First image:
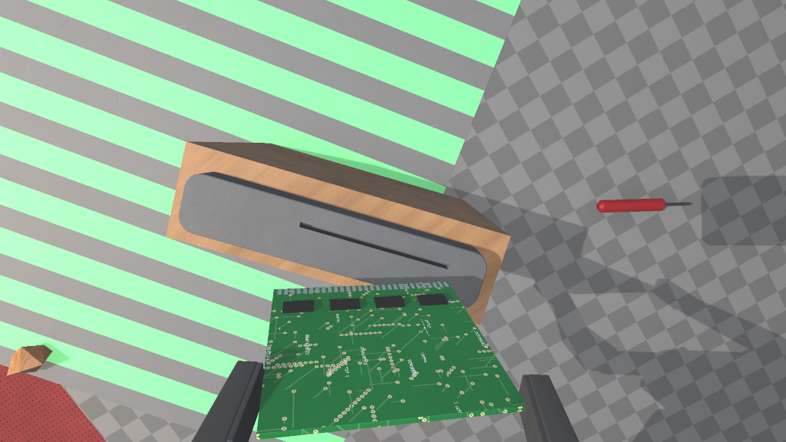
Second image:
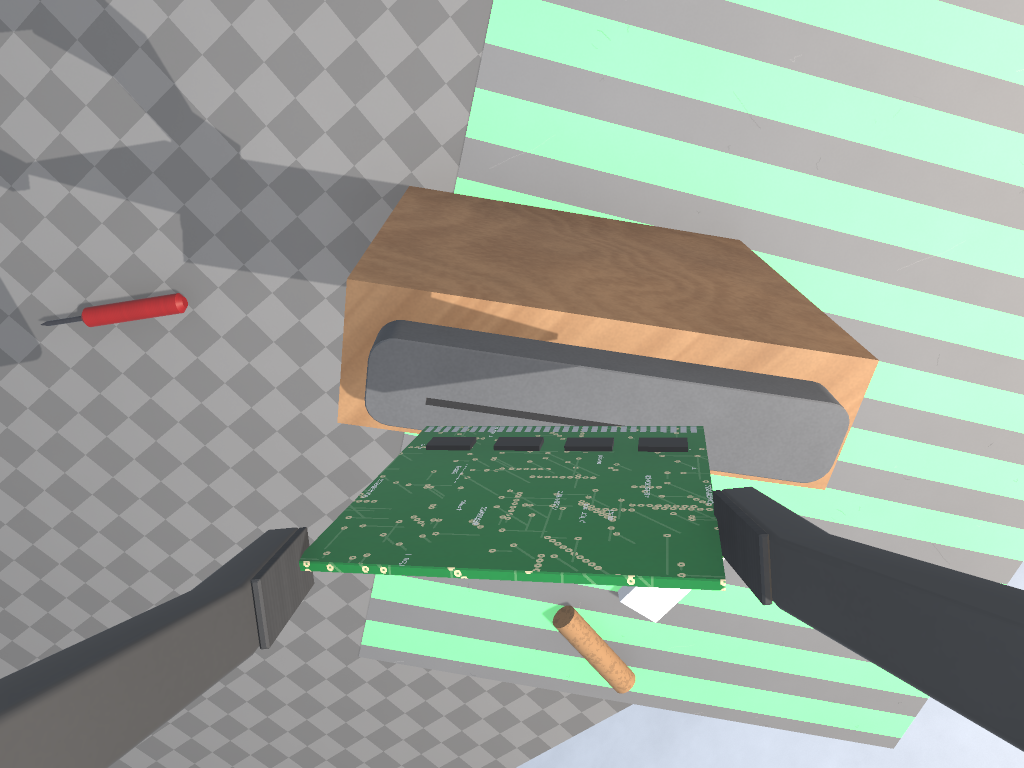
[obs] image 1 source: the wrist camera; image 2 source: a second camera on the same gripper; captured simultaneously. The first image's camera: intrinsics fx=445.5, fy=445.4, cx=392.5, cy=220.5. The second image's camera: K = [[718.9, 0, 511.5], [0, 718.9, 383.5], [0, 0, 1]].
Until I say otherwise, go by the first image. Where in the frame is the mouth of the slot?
[374, 245]

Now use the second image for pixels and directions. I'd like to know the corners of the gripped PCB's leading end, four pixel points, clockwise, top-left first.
[430, 425], [698, 425], [698, 433], [431, 432]

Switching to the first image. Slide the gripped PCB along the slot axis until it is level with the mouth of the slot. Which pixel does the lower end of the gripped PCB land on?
[367, 268]

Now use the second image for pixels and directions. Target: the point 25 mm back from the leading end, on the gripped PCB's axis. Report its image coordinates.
[540, 474]

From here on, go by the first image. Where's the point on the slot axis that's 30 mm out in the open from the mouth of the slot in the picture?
[371, 266]

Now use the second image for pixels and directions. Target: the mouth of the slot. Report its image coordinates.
[545, 418]

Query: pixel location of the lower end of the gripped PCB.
[559, 429]

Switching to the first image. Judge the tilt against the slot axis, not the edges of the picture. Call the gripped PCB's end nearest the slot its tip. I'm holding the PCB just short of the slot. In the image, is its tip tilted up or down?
Up

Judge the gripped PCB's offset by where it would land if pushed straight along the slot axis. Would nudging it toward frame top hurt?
No

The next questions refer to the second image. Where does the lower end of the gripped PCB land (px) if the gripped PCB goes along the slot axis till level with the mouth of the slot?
[553, 383]

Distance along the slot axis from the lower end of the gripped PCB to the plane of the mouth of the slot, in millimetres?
23 mm

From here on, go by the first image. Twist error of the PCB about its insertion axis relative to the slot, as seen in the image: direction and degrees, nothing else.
counterclockwise 14.3°

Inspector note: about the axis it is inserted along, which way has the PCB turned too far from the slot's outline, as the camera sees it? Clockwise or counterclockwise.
counterclockwise

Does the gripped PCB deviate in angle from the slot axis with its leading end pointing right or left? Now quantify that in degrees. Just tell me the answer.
10.8° left

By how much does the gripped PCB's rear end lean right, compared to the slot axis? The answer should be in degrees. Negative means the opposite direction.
10.8

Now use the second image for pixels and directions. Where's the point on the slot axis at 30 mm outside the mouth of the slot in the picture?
[552, 485]

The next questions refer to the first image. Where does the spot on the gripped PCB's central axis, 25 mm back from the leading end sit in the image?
[375, 329]

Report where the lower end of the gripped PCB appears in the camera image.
[364, 287]

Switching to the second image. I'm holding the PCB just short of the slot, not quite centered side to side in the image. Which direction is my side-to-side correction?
Leftward.
